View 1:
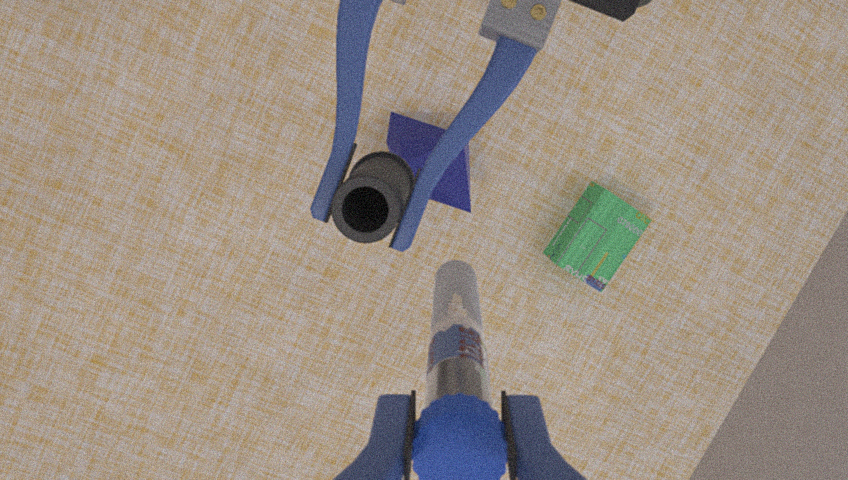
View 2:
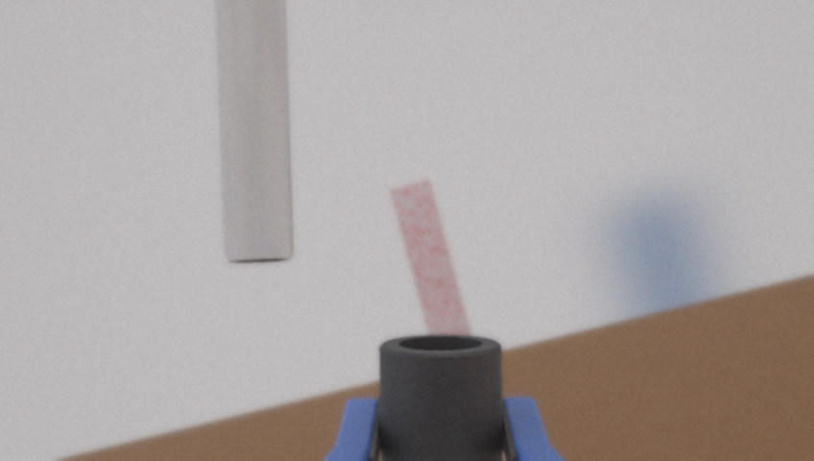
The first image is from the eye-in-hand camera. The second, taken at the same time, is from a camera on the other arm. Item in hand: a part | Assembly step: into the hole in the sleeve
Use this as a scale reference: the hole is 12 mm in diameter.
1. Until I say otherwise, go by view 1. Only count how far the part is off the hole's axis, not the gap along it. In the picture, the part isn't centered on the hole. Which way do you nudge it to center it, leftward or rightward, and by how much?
Leftward, 23 mm
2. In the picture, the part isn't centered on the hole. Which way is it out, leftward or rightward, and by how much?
Rightward, 23 mm
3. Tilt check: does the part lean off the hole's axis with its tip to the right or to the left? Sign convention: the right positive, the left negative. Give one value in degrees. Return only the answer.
-1
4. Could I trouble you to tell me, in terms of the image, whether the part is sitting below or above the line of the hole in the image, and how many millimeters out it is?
Below, 15 mm
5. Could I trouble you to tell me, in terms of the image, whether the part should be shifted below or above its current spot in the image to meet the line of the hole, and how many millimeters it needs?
Above, 15 mm
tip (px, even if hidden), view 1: [455, 280]
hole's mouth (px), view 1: [365, 209]
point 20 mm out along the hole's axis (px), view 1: [355, 223]
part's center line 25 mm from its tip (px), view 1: [456, 307]
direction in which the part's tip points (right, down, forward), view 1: [0.03, -0.19, 0.98]
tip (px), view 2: [259, 260]
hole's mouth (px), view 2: [440, 343]
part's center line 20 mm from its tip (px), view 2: [254, 126]
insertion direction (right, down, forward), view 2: [0.01, 1.00, 0.04]
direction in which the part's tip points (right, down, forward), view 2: [0.03, 1.00, 0.04]
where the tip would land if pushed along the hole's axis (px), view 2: [260, 338]
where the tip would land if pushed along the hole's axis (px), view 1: [456, 269]
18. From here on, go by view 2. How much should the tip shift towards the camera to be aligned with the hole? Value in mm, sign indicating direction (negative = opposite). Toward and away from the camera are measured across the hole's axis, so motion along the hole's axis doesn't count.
9
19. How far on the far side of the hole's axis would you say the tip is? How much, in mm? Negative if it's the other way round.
9
